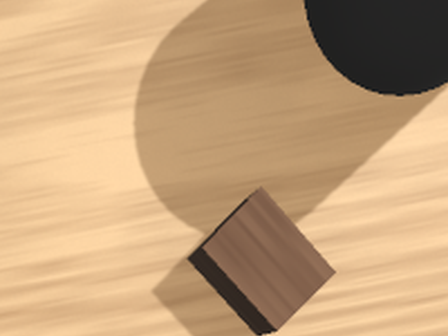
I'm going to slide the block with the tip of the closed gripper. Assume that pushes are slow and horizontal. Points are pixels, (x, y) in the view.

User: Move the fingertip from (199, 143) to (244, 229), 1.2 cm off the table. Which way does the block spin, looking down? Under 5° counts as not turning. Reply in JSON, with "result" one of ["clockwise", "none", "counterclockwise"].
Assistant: {"result": "none"}
